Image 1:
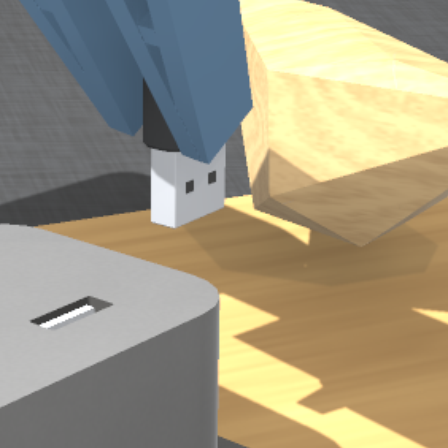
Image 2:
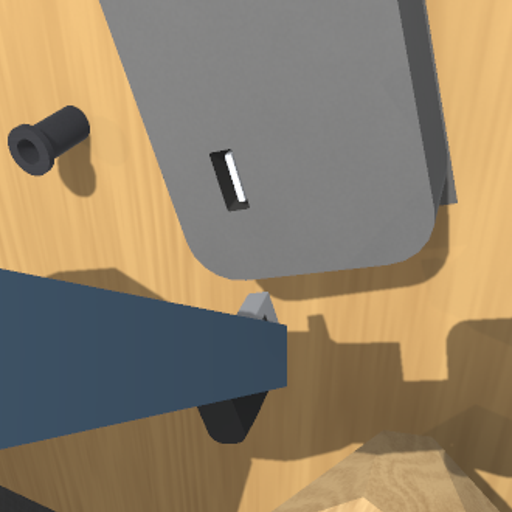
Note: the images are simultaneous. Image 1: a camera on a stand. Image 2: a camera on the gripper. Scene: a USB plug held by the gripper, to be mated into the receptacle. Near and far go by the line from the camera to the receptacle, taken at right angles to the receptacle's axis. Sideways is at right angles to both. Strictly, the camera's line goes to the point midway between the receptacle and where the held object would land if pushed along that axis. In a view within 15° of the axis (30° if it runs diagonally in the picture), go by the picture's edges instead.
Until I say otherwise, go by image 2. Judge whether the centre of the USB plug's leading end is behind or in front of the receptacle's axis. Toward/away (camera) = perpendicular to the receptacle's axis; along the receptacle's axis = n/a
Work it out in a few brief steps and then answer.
Image 2: leading end at (267, 317), receptacle at (229, 181)
Image 1: leading end at (187, 215), receptacle at (71, 312)
Let g be the gap along the axis, d the offset away from image 2's camera, and s the offset to the right in image 2
s ≈ 20.2 mm
In image 2 it looks 16.5 mm out along the axis: 0.51 g + 0.85 d - 0.11 s = 16.5
In image 1 it looks 14.3 mm out along the axis: 0.92 g + 0.02 d + 0.39 s = 14.3
Solving: g = 6.6 mm, d = 18.1 mm
Answer: Behind

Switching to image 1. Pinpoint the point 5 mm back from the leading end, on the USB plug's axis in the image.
(188, 183)

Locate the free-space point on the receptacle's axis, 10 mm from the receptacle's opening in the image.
(70, 245)

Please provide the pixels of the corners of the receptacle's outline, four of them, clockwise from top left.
(28, 321), (89, 295), (114, 304), (53, 330)

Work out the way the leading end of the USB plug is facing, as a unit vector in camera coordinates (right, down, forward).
[0.07, 0.93, 0.35]

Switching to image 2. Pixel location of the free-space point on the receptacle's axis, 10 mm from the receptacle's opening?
(212, 203)

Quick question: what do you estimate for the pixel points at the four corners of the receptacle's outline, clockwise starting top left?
(208, 153), (231, 148), (250, 208), (227, 211)

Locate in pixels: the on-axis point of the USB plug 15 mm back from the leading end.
(244, 361)

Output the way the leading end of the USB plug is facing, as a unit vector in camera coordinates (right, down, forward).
[0.31, -0.57, 0.76]

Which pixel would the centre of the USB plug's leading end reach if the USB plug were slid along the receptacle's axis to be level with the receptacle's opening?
(275, 300)

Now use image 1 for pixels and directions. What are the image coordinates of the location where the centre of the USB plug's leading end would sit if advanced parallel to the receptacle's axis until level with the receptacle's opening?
(187, 256)

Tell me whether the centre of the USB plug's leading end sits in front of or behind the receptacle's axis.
Behind

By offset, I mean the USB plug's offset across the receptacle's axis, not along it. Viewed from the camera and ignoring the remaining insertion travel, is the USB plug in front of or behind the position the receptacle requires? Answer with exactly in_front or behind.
behind

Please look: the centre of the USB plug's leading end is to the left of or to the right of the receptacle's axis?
Right

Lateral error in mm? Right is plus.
16.4 mm
